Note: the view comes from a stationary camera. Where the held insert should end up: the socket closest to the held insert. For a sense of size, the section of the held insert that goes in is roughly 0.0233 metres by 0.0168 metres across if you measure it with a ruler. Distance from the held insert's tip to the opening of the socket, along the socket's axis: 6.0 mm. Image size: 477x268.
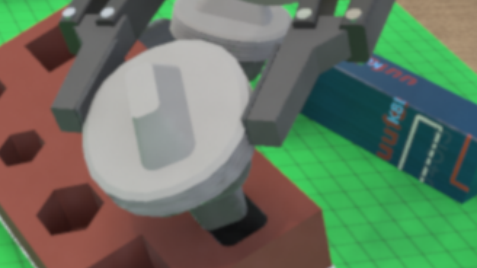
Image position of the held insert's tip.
x=220, y=198
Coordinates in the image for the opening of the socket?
x=228, y=214
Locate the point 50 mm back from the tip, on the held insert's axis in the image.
x=164, y=121
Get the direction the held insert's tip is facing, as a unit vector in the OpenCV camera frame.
[0.47, 0.39, 0.79]
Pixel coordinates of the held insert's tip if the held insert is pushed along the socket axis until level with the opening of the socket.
x=223, y=209
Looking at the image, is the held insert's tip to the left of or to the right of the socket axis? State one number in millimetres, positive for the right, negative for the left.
-1.2
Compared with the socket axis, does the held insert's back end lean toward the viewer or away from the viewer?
toward
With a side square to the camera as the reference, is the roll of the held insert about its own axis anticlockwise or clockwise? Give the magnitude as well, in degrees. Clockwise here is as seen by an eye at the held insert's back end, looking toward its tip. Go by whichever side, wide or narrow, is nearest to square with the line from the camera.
clockwise, 19 deg
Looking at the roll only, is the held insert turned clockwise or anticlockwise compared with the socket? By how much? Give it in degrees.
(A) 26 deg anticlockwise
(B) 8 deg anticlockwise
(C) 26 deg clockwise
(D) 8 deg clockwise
C
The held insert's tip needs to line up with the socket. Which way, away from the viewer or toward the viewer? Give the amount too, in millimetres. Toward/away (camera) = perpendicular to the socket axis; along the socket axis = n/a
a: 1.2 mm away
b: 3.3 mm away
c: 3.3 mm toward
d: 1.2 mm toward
c
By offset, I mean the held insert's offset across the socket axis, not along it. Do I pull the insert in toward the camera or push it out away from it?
Pull it in toward the camera, 3.3 mm.
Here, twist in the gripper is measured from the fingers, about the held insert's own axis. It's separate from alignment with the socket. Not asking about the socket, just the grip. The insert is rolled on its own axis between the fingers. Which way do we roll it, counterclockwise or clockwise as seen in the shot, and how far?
Clockwise, 27°
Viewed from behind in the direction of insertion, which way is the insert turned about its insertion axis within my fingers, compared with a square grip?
Anticlockwise
